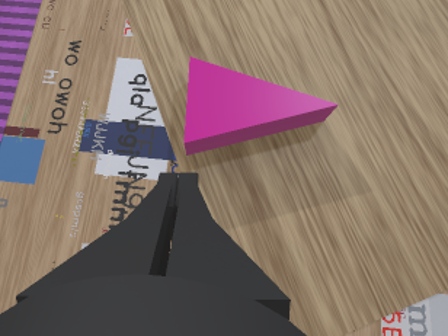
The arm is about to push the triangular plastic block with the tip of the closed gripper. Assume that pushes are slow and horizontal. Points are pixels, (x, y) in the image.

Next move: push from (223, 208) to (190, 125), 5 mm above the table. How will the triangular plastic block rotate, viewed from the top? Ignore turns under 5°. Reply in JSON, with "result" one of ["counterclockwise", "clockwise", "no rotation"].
{"result": "clockwise"}

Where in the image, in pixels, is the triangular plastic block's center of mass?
(235, 109)

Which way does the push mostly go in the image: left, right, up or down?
up
